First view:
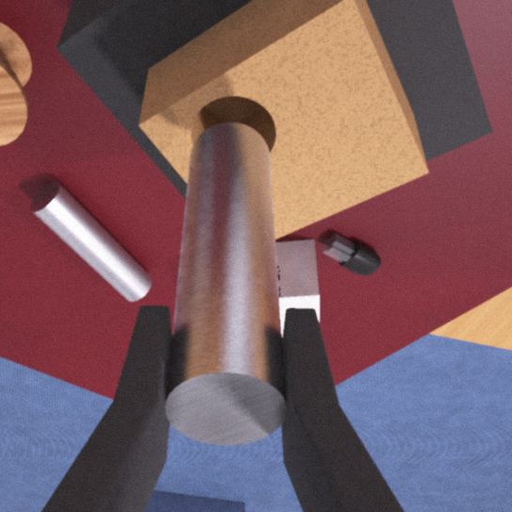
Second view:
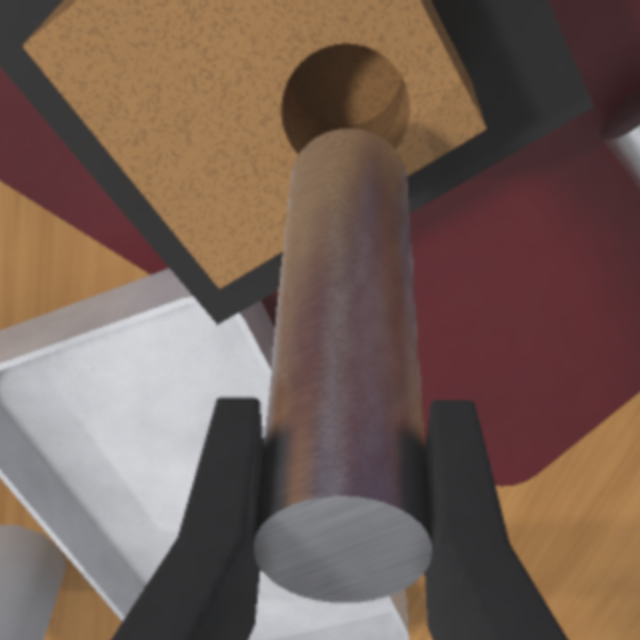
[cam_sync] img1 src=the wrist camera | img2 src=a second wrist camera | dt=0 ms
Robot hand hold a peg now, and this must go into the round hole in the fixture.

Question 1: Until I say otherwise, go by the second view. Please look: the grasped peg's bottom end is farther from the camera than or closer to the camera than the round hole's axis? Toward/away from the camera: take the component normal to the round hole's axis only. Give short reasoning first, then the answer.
The second view: leading end at x=348, y=184, round hole at x=345, y=112
The first view: leading end at x=229, y=160, round hole at x=233, y=135
Let g be the gap along the axis, d the offset away from the second view's camera, and s the offset to the right in the second view
s ≈ 0.6 mm
In the second view it looks 12.4 mm out along the axis: 0.33 g + 0.94 d = 12.4
In the first view it looks 6.3 mm out along the axis: 0.57 g - 0.82 d + 0.02 s = 6.3
Solving: g = 19.9 mm, d = 6.2 mm
Answer: farther
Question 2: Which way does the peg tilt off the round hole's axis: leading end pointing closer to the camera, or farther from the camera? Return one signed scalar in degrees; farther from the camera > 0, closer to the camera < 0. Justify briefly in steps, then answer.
If it were straight, the peg would be seen about 23° from end-on
It's seen about 30° from end-on
Its back end leans 30 - 23 = 7° farther from the camera, so its leading end points closer to the camera
Answer: -7
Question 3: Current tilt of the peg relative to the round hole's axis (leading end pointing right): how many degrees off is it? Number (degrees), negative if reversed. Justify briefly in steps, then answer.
Leading end at x=348, y=184
50 mm back along its center line: x=345, y=361
If it were straight, that would be at x=349, y=329
The difference has a component of 4.3 px left
At about 6.8 px/mm, that's 4.3 / 6.8 = 0.6 mm
Its back end leans asin(0.6 / 50) = 1° that way, so its leading end points right
Answer: 1
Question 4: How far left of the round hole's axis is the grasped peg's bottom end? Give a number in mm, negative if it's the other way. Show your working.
Leading end at x=348, y=184, round hole at x=345, y=112
Gap along the axis ≈ 20.1 mm
Pushed straight in, it lands at x=348, y=143
Its miss has a component of 2.9 px right
Scale that way ≈ 4.96 px/mm
Offset = 2.9 / 4.96 = 0.6 mm
Answer: -0.6
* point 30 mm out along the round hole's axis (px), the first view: x=231, y=202
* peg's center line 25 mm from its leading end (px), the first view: x=229, y=213
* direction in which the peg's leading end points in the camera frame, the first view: [0.03, -0.75, 0.66]
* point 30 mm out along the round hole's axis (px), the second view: x=345, y=174
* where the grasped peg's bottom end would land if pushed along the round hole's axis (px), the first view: x=231, y=117
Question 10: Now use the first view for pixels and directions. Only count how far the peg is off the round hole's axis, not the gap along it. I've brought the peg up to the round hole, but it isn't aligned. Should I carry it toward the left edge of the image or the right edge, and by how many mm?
The right edge, 0.8 mm
